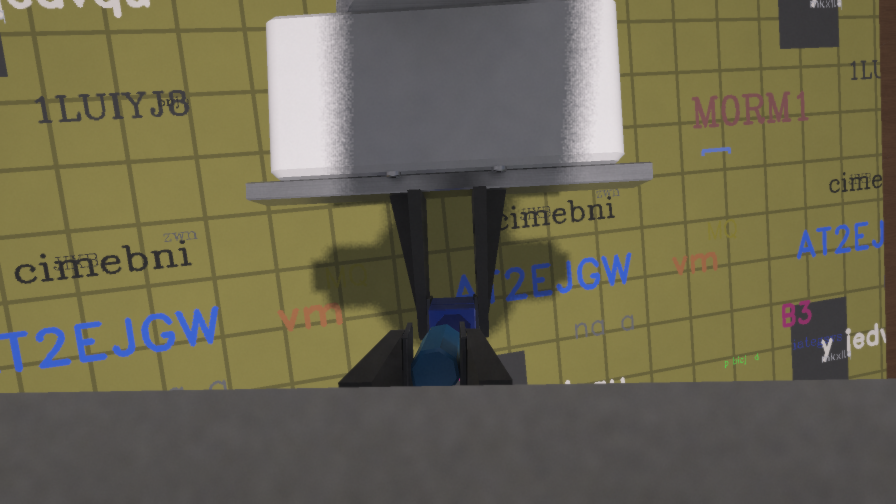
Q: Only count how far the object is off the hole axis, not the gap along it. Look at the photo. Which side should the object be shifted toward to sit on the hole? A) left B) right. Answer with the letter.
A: B

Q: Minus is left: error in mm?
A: -2.5 mm

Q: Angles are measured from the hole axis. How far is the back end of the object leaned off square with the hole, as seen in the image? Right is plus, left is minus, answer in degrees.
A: -1.6°

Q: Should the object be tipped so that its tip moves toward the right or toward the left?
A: Its tip should move toward the left.
